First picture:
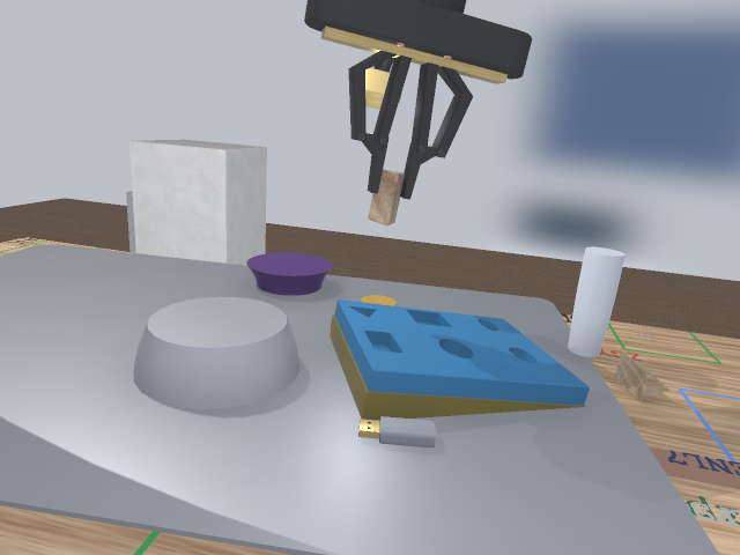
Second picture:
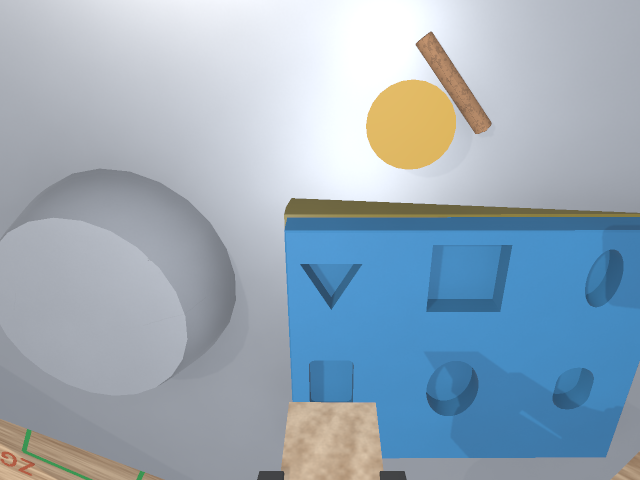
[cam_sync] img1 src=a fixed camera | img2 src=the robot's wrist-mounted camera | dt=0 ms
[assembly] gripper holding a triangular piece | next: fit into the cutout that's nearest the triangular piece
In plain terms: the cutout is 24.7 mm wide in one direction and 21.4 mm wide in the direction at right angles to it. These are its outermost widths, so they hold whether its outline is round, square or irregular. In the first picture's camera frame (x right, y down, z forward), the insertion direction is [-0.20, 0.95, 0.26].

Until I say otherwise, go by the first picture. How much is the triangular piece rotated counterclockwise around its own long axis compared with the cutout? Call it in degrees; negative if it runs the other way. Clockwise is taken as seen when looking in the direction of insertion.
0.0

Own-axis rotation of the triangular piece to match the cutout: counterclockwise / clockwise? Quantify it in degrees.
0.0°

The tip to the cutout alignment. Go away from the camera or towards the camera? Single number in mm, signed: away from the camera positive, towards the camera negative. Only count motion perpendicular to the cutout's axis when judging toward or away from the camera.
0

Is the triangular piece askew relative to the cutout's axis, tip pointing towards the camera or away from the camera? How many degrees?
0.1° away

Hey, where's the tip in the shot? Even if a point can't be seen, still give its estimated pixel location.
(383, 223)

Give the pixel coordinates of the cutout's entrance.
(364, 310)

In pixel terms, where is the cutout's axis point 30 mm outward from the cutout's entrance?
(372, 274)

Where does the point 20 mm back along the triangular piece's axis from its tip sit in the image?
(388, 196)

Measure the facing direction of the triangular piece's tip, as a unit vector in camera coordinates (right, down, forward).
[-0.19, 0.95, 0.26]

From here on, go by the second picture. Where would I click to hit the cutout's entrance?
(331, 279)

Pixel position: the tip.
(332, 418)

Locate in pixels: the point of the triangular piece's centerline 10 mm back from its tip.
(332, 451)

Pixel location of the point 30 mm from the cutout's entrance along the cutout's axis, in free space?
(331, 323)

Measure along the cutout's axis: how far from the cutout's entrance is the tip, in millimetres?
71 mm

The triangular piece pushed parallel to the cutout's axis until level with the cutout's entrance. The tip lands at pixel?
(331, 280)

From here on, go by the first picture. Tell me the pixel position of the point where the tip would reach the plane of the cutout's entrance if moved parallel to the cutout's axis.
(364, 311)
